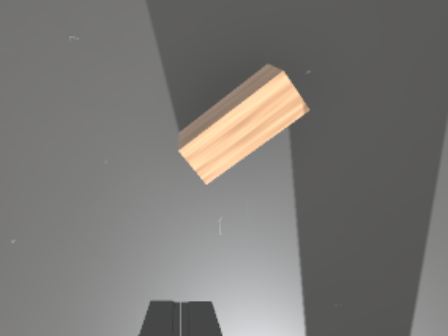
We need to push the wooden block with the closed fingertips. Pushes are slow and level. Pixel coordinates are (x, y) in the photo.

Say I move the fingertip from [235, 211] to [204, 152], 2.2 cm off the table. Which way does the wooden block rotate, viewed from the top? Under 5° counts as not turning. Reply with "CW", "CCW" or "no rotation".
CW
